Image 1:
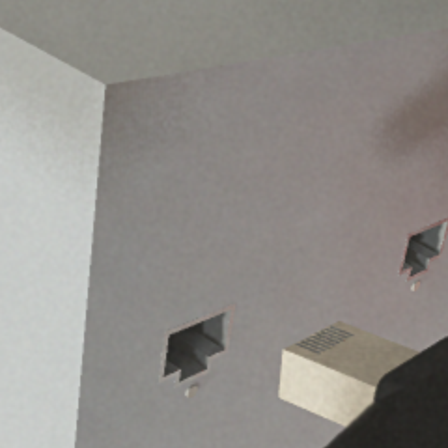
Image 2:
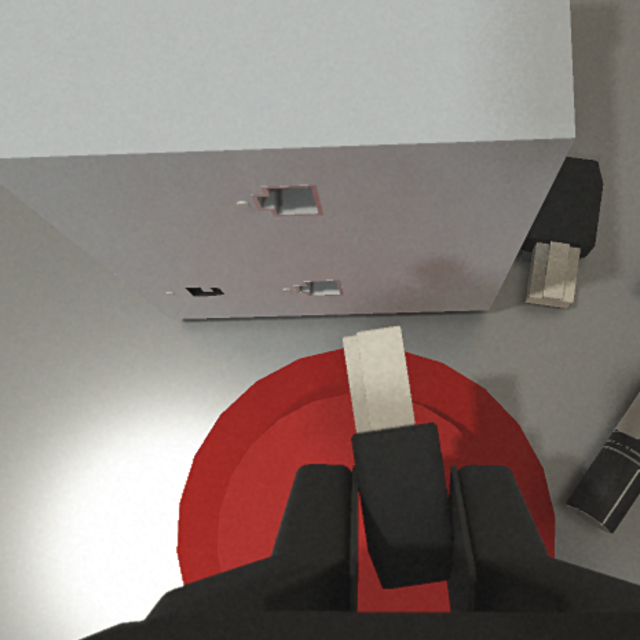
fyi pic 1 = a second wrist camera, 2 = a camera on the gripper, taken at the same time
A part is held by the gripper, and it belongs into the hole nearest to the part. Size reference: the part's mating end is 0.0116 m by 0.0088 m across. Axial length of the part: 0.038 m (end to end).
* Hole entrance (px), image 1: (197, 342)
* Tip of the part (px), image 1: (308, 357)
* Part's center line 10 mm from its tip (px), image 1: (374, 384)
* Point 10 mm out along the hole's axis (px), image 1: (248, 375)
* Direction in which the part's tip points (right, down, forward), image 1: [-0.87, -0.32, 0.38]
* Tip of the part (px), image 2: (377, 333)
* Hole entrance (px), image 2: (293, 201)
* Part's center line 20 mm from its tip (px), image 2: (396, 460)
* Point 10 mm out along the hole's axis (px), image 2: (294, 260)
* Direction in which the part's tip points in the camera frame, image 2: [-0.15, -0.99, 0.01]
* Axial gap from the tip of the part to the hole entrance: 24.1 mm
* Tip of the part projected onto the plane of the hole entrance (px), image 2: (374, 182)
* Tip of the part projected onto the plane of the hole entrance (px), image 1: (172, 273)

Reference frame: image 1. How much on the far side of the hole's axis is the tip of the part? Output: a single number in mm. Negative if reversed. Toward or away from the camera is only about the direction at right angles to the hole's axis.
-14.0

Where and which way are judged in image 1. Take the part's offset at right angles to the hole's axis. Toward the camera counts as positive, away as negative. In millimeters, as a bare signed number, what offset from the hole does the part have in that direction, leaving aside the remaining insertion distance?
14.0

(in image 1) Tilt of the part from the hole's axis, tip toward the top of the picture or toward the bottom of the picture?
Down

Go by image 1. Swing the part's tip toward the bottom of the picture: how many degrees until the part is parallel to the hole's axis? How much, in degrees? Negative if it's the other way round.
-8

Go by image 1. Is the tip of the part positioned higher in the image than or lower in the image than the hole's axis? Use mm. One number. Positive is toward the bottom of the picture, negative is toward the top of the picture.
-6.1

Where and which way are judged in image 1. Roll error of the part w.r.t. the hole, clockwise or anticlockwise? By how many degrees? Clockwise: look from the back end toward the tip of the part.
Clockwise, 2°
